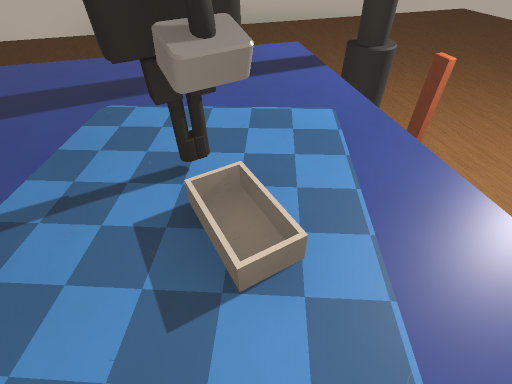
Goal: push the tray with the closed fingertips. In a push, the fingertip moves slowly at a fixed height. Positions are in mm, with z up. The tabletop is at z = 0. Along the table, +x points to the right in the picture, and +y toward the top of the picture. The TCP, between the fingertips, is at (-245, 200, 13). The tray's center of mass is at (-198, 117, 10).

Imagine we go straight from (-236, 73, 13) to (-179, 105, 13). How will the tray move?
It slides, and turns counterclockwise by about 45° (seen from above).
